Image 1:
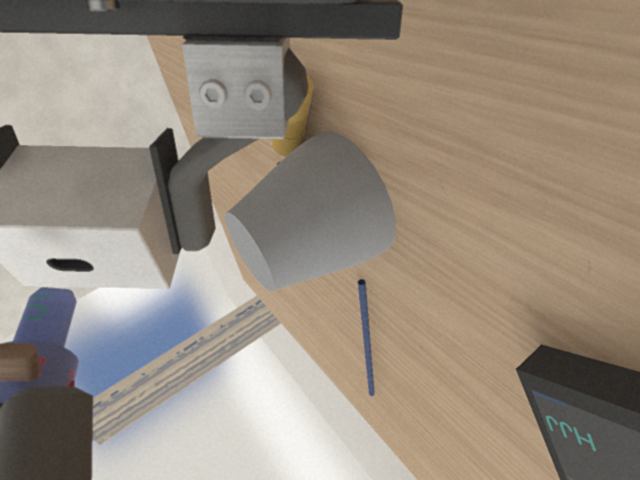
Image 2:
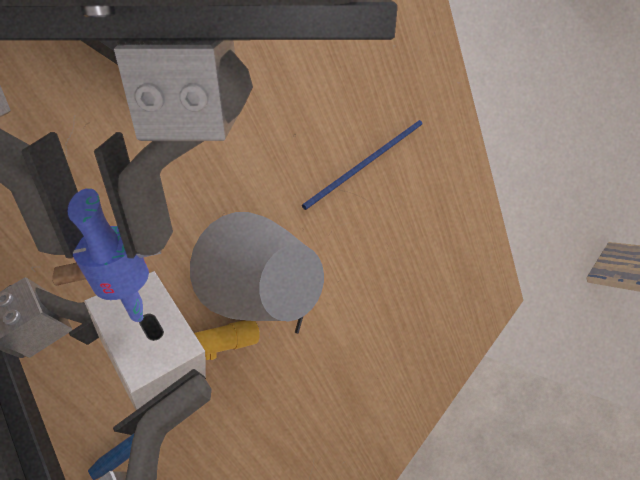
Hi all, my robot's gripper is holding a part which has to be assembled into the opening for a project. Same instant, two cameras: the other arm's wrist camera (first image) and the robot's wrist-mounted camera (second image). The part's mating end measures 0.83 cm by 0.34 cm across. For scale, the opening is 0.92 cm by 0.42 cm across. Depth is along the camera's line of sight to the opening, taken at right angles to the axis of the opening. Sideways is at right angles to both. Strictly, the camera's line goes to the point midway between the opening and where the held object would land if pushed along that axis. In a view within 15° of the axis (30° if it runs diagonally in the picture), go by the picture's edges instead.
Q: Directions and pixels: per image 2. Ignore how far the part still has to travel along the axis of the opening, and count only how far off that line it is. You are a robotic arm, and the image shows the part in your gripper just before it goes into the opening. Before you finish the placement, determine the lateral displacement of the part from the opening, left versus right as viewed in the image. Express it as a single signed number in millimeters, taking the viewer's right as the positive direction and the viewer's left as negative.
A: -2.6 mm
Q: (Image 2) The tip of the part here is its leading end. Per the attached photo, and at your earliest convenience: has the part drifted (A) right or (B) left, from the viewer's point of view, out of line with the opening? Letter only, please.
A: B
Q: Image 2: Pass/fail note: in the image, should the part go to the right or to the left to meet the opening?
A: To the right
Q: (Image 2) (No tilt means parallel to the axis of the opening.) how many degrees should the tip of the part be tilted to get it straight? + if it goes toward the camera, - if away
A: -10°
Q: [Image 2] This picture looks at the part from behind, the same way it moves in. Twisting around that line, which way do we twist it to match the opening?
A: Counterclockwise.
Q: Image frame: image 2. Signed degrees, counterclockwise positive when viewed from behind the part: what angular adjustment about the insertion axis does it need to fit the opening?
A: +21
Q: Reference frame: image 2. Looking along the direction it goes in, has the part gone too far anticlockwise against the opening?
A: No
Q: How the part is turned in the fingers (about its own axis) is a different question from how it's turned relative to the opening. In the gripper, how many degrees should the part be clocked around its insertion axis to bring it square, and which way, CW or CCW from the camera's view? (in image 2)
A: 18° CW
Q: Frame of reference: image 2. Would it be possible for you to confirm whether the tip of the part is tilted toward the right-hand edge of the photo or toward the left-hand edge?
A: It is tilted toward the right-hand edge.
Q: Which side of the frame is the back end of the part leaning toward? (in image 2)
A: Left
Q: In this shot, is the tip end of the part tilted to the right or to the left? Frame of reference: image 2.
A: It's tilted to the right.
